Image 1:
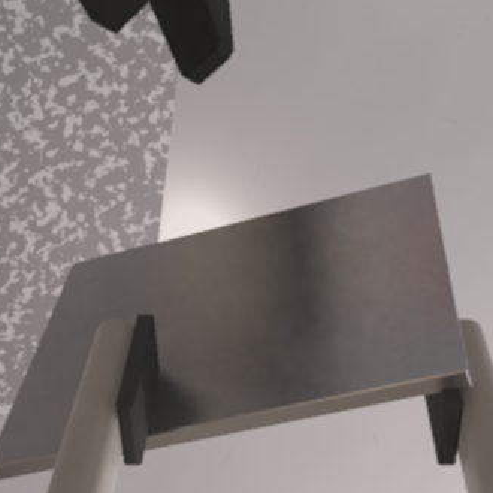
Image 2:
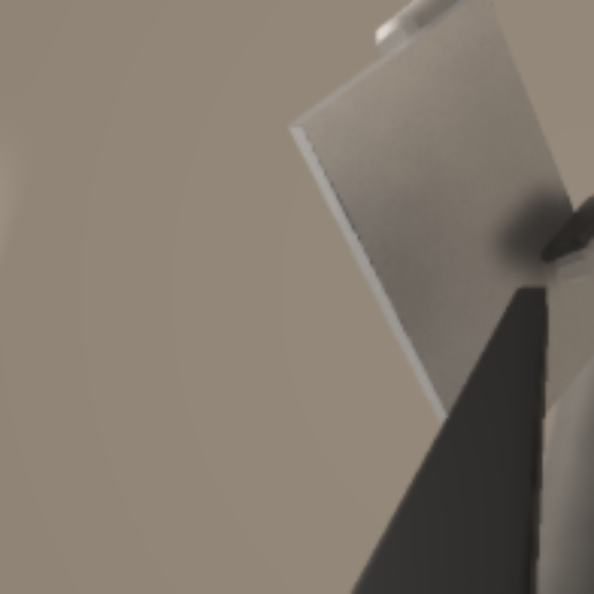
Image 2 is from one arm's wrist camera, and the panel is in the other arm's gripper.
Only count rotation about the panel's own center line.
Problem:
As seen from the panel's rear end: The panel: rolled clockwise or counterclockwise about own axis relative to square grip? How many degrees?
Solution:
counterclockwise, 19°
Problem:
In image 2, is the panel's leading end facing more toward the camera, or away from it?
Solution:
toward
